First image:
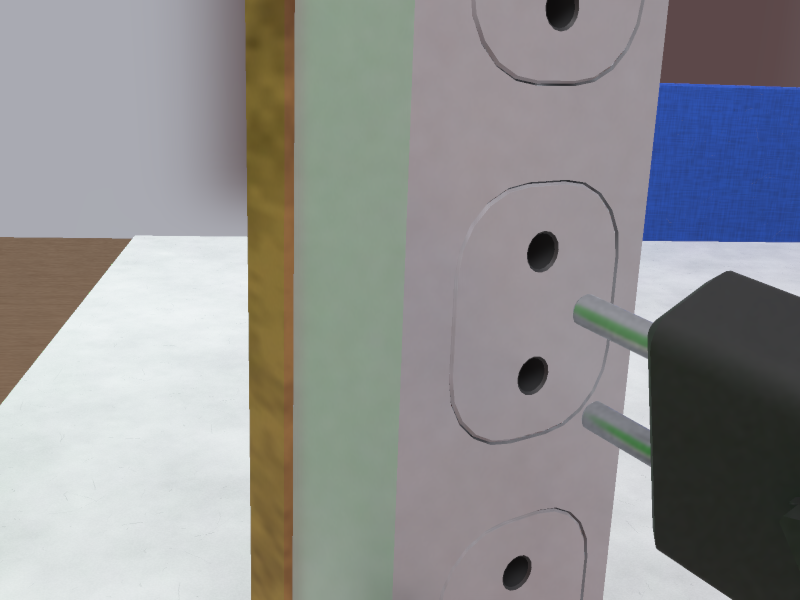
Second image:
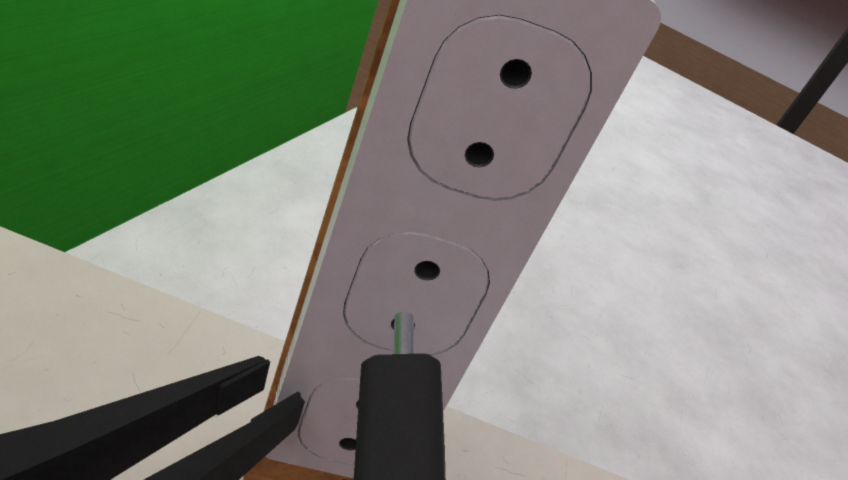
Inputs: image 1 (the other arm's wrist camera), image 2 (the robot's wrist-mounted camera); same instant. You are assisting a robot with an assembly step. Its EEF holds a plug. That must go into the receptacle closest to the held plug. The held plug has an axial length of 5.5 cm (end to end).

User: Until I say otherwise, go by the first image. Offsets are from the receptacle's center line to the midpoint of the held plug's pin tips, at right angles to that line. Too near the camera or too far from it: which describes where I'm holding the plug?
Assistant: Too far from it.

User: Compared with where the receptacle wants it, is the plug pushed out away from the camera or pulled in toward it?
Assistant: Pushed out

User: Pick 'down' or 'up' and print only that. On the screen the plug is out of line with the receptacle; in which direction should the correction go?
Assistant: up

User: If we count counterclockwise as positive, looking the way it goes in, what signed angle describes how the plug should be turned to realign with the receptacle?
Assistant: -21.1°

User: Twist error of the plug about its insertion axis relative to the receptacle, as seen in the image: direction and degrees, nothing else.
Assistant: counterclockwise 21.1°

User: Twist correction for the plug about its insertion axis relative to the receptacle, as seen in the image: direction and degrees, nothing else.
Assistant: clockwise 21.1°

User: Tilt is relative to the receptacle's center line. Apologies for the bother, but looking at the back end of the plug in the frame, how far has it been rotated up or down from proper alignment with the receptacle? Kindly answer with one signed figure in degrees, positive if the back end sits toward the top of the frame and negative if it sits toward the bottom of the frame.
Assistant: -4.7°

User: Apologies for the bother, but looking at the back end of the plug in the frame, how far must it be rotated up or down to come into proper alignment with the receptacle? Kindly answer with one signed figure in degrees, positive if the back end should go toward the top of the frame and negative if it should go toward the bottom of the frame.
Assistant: +4.7°

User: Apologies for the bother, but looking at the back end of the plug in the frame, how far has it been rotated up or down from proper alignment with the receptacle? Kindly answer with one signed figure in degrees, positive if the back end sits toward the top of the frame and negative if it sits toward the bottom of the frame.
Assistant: -4.7°

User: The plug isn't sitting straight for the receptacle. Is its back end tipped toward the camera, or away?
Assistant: Away

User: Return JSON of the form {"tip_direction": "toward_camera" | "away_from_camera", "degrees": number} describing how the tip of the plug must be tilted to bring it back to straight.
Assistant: {"tip_direction": "away_from_camera", "degrees": 7.9}

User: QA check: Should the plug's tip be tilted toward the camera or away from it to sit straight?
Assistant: The tip should be tilted 7.9° away from the camera.
